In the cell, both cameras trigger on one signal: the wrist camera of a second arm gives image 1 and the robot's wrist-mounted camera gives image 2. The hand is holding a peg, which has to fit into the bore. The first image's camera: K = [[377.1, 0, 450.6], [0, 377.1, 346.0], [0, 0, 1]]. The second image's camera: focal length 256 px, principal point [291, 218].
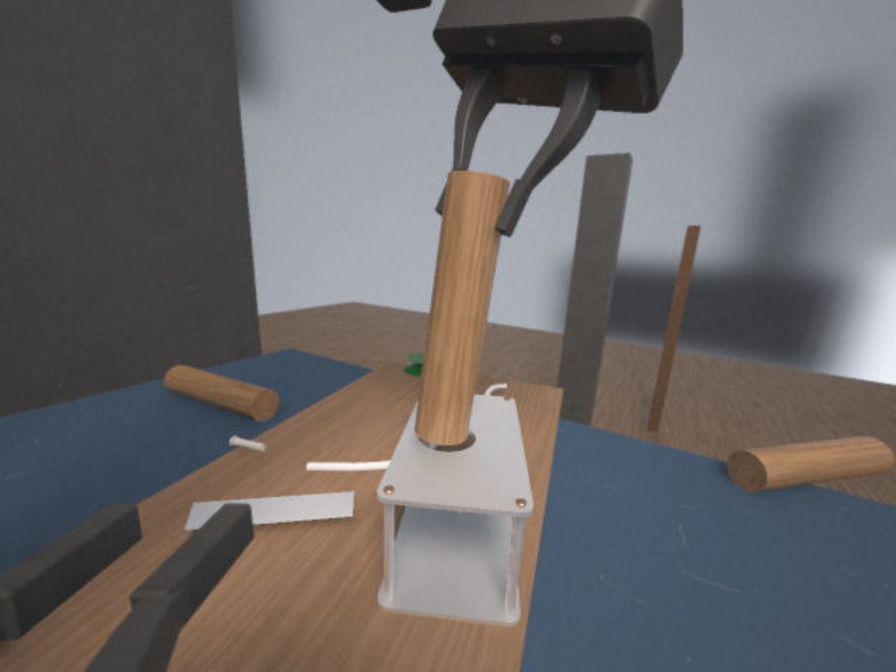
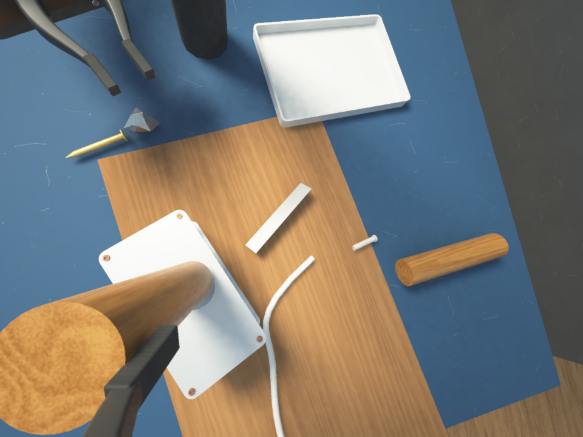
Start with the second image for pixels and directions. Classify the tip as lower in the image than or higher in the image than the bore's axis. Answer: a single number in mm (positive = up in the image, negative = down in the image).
5.7

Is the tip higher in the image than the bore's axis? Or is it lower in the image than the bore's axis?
Higher

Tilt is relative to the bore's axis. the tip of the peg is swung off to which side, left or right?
right

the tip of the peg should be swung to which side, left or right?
left

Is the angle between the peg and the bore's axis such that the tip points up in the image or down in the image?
Up

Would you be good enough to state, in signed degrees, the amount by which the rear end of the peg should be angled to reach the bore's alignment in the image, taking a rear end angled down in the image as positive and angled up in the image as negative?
-5°
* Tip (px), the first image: [441, 431]
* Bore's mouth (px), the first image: [447, 436]
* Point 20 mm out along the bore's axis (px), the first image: [448, 405]
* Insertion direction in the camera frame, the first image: [-0.05, 0.96, 0.26]
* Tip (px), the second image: [192, 281]
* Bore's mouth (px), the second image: [192, 288]
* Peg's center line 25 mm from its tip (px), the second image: [182, 286]
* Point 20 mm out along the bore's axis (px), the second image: [187, 290]
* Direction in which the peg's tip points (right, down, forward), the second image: [-0.14, 0.09, 0.99]
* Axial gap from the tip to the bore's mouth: 5.4 mm
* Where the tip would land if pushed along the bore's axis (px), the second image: [193, 280]
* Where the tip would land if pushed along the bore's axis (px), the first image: [440, 440]

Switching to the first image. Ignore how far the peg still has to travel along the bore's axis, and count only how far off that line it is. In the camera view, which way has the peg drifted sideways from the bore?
To the left

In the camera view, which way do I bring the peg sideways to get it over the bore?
To the right

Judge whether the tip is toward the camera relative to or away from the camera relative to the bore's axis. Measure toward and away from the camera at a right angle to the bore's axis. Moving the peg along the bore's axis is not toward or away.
Toward
